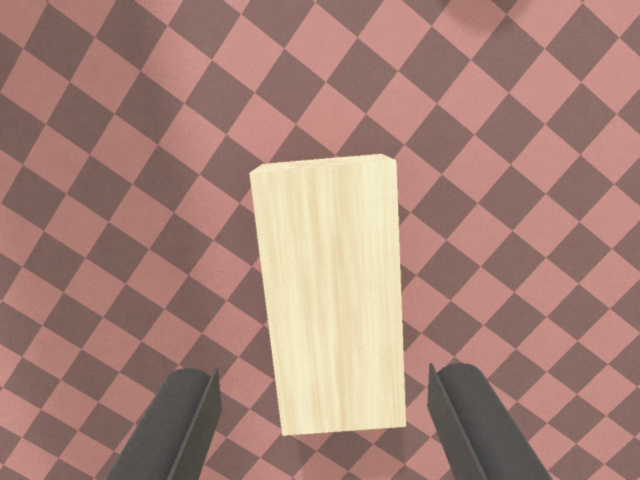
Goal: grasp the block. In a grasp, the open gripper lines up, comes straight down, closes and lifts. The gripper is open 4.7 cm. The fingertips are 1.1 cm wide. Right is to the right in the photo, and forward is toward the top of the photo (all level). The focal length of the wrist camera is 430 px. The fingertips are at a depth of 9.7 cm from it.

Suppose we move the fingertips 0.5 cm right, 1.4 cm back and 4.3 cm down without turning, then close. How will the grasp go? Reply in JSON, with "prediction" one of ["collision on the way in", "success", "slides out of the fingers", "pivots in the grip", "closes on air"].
{"prediction": "success"}
